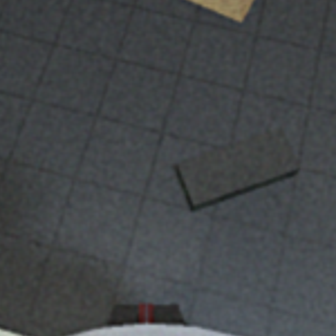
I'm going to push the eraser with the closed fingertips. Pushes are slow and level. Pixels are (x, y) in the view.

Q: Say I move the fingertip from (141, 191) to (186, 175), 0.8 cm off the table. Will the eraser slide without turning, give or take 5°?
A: Yes
